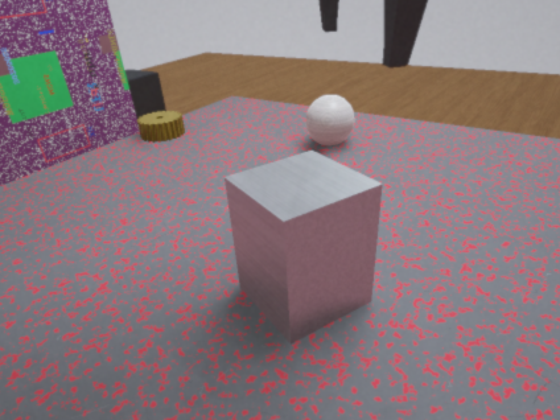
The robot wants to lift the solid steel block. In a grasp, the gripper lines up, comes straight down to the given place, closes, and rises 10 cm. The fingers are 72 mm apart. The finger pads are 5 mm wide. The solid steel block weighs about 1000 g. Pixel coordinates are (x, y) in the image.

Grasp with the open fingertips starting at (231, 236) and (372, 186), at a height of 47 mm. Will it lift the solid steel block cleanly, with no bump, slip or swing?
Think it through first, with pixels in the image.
Way in: clear.
The fingers overlap it by 14 mm from their tips.
Width at the pads: 45 mm
Once gripped, the pads press on it head-on.
Weight: about 1000 g
Center of mass: (301, 242), 2 mm horizontally from the middle of where it's gripped
The pads can hold that.
Answer: Yes.
